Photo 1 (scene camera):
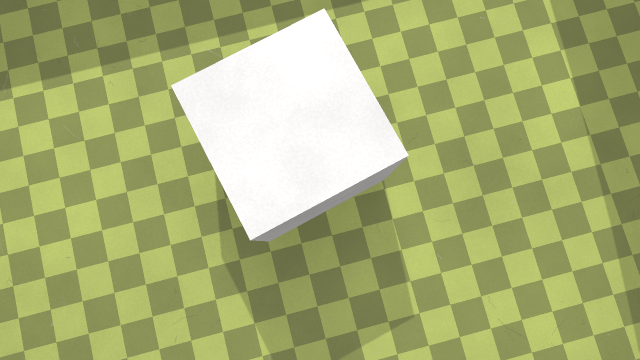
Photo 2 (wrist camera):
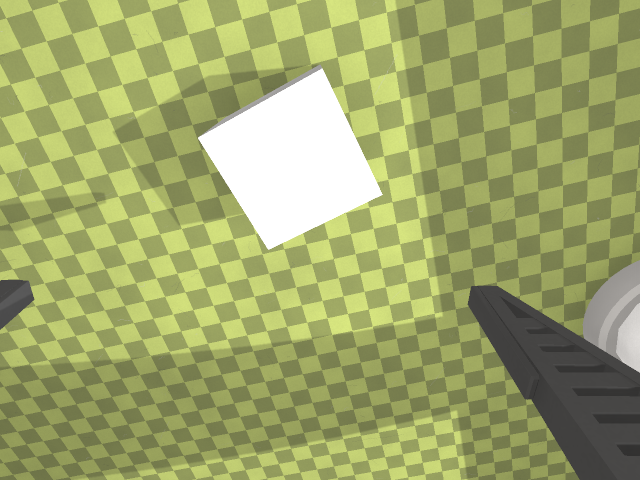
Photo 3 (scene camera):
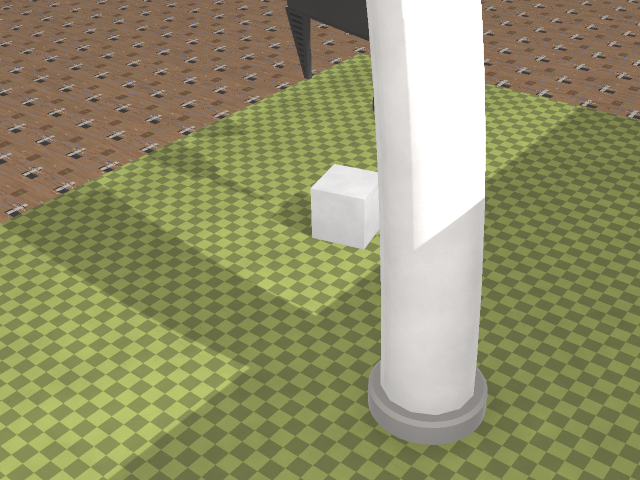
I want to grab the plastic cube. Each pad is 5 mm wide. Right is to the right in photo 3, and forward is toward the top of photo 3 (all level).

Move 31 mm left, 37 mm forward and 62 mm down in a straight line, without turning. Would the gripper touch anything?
No
